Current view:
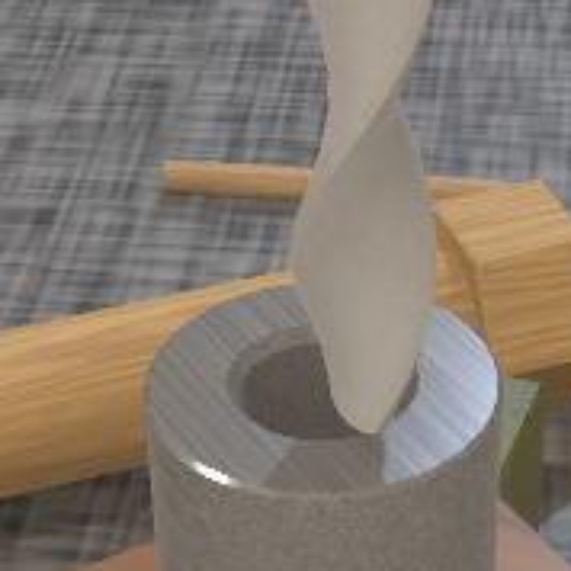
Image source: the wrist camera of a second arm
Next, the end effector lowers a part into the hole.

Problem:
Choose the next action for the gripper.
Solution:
Shift the part 2.9 mm left and 4.5 mm away from the camera. Then push it straight in.
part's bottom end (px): (362, 390)
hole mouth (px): (322, 379)
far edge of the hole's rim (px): (322, 331)
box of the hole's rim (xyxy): [240, 332, 404, 430]
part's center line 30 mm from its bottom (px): (363, 9)
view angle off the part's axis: 53.2°
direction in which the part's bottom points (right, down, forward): [0.03, 0.81, 0.59]
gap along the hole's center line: 2.3 mm
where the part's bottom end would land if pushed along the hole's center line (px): (362, 416)
